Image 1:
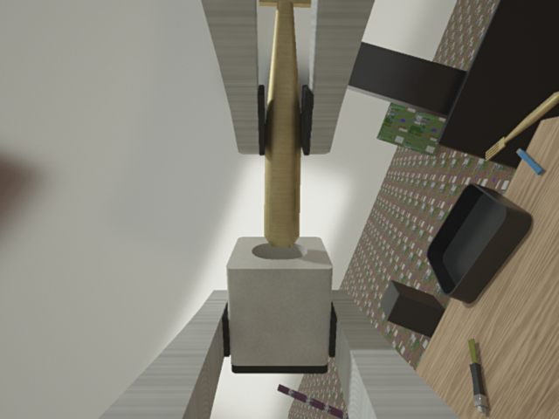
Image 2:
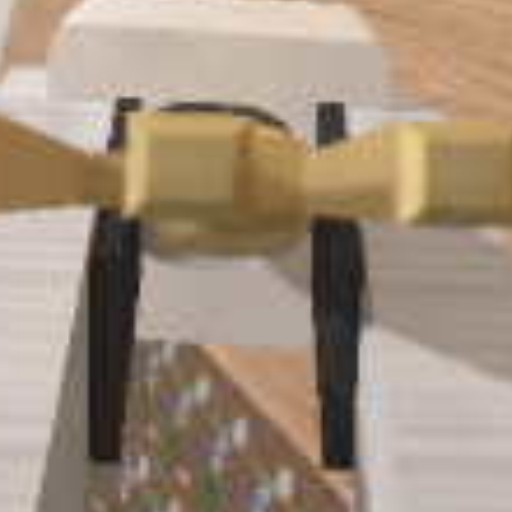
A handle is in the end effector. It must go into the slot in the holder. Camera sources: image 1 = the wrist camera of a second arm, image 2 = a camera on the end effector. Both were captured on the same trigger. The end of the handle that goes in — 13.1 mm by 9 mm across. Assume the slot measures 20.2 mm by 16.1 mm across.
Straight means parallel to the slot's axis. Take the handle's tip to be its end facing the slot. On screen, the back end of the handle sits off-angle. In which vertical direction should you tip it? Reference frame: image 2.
Down
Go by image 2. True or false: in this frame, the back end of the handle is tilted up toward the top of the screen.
True
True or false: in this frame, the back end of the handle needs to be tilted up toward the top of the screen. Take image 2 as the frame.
False
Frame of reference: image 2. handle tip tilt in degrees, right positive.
-1.6
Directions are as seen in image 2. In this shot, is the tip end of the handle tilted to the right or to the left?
It's tilted to the left.
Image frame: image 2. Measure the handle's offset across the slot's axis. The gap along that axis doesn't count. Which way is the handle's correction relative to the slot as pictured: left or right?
Left
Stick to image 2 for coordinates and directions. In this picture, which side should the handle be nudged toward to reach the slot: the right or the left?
It should be nudged toward the left.
